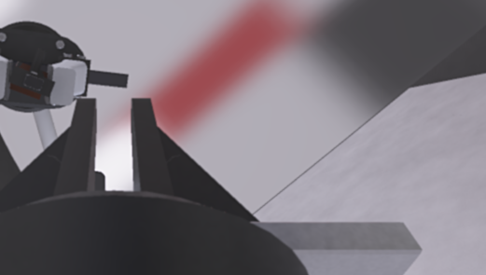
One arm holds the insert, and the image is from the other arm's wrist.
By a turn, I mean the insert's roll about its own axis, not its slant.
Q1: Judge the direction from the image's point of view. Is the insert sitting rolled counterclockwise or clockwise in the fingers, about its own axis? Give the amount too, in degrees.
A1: Clockwise, 15.4°
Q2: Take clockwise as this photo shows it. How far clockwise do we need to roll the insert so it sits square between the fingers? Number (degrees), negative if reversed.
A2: -15.4
